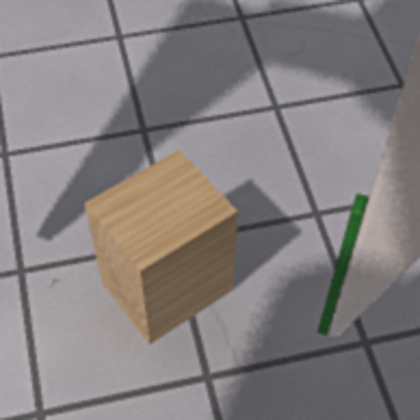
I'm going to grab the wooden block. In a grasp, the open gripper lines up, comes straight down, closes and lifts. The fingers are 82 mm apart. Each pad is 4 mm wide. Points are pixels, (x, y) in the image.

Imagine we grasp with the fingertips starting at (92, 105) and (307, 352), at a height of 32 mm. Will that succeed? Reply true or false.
true
